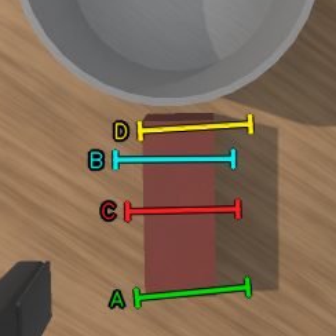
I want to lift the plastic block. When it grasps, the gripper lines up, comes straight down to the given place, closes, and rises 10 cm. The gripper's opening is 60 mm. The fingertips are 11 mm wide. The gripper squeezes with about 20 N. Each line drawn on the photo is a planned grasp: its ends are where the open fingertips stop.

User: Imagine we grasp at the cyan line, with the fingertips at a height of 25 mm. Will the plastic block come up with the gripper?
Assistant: Yes.
